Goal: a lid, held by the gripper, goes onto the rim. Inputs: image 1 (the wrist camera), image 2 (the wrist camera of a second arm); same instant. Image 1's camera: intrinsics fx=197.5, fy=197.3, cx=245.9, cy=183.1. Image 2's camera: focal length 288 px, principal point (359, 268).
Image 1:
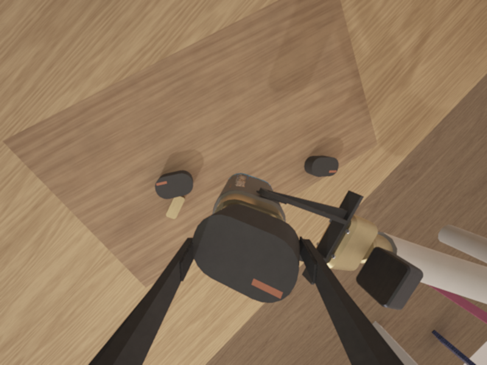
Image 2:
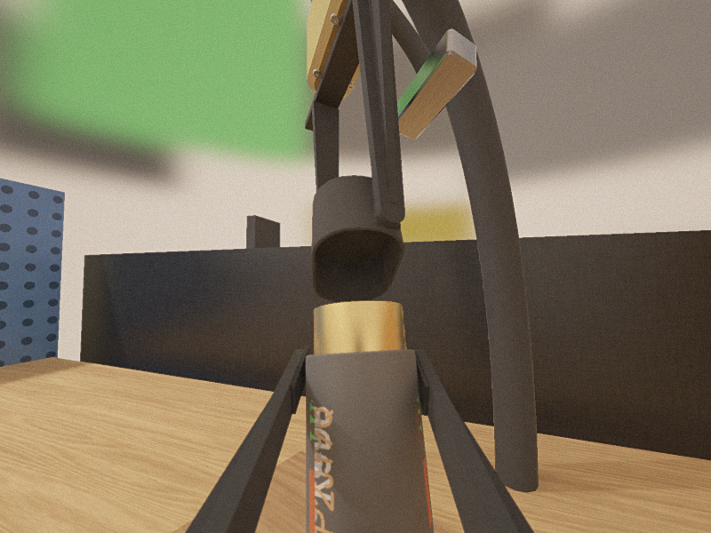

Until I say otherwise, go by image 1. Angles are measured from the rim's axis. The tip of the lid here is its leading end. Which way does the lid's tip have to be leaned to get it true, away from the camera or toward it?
Toward
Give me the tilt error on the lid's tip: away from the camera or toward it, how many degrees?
Away from the camera, 6°
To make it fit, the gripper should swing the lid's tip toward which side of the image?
Left
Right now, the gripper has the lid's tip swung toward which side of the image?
Right
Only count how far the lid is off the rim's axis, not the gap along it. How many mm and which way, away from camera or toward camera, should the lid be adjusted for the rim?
1 mm toward the camera.
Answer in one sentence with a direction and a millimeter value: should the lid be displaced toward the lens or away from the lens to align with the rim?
It should be displaced 1 mm toward the lens.
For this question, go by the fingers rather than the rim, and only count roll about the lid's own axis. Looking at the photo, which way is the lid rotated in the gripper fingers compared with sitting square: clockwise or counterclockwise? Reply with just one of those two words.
clockwise
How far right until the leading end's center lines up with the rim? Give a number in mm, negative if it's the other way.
-4
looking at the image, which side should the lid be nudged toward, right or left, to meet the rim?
left
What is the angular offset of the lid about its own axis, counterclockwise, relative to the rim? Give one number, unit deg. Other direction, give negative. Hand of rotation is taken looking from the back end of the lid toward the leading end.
+2
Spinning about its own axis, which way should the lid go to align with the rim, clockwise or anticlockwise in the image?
It should go clockwise.
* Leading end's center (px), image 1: (254, 238)
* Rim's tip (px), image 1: (249, 226)
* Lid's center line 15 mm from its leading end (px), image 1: (248, 247)
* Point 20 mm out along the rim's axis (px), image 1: (249, 238)
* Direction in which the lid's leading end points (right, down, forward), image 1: [0.28, -0.10, 0.96]
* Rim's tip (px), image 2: (355, 313)
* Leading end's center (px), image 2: (355, 272)
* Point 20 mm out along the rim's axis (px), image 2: (353, 270)
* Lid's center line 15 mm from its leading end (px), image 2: (353, 246)
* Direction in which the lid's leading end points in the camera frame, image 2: [0.08, 0.83, -0.55]
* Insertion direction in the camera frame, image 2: [0.05, 0.95, -0.30]
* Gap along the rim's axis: 18 mm
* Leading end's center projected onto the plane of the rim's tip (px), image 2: (357, 312)
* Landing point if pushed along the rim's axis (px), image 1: (253, 227)
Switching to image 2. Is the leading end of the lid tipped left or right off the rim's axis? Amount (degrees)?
1° right
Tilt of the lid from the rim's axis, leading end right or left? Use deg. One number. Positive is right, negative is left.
+1
